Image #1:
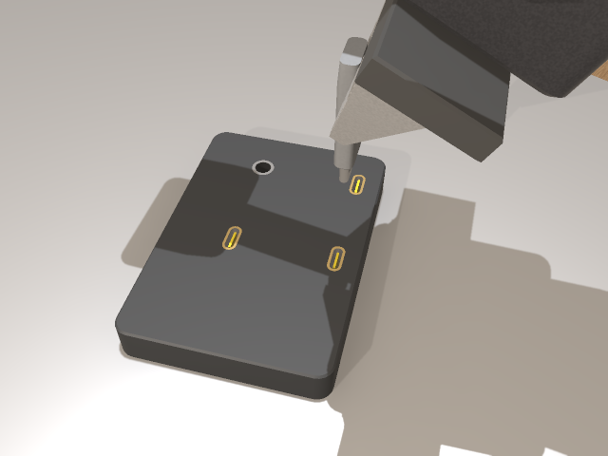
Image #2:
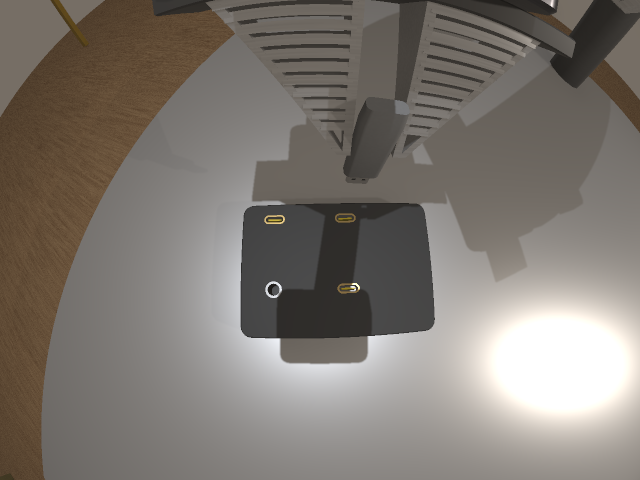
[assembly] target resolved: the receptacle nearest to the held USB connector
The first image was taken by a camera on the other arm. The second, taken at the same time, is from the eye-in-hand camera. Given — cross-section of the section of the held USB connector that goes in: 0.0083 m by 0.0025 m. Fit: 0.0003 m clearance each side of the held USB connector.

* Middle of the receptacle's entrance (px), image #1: (336, 258)
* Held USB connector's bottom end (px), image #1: (346, 172)
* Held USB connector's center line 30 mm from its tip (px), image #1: (351, 85)
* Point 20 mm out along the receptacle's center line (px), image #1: (339, 214)
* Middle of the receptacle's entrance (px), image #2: (345, 217)
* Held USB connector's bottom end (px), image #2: (356, 180)
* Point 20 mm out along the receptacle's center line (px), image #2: (349, 202)
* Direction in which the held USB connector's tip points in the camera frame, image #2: [-0.06, 0.24, 0.97]
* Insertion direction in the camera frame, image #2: [0.00, 0.24, 0.97]
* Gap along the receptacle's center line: 38 mm
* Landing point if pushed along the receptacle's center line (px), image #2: (346, 215)
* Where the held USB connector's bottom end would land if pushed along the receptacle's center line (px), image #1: (339, 261)

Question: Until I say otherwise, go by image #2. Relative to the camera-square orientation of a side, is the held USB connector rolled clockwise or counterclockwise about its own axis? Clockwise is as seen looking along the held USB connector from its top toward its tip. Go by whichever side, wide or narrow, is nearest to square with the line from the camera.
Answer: Counterclockwise

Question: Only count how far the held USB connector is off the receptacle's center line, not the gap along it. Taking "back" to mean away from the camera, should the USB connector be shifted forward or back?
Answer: forward

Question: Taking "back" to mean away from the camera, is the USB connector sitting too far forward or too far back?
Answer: too far back

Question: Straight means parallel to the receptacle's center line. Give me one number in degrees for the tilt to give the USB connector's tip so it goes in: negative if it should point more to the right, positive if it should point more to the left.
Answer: -4°

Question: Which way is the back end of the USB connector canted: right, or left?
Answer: It's canted right.

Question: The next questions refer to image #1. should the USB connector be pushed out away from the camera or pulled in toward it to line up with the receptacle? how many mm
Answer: pushed out away from the camera, 1 mm

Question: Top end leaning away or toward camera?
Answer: toward

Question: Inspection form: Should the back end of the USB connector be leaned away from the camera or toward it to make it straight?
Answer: The back end should be leaned 4° away from the camera.
